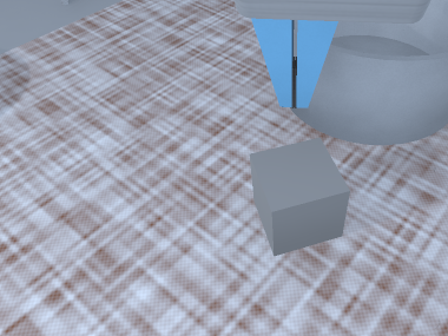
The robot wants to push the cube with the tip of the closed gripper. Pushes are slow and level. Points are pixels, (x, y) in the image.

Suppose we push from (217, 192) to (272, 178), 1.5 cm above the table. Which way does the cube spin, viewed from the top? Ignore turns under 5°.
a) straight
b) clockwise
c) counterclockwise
b

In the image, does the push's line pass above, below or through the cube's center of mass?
Above it

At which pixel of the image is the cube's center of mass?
(297, 196)

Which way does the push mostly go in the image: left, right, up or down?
right
